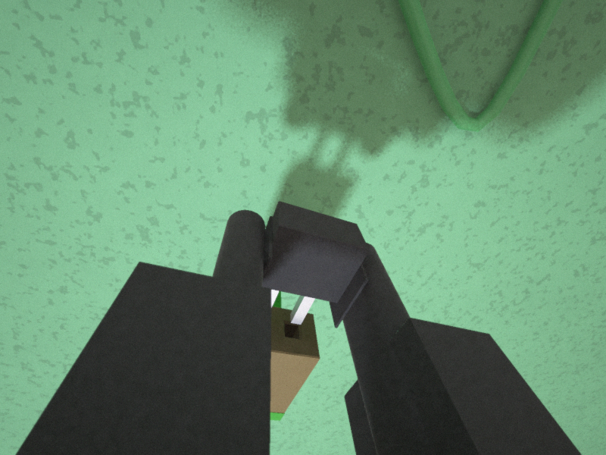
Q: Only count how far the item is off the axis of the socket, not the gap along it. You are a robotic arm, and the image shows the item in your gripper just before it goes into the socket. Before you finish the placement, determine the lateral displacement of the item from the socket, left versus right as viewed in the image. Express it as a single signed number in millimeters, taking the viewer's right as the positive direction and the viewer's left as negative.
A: -0.8 mm
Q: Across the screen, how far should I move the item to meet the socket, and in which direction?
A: 0.8 mm to the right
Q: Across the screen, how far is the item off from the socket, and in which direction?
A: 0.8 mm to the left
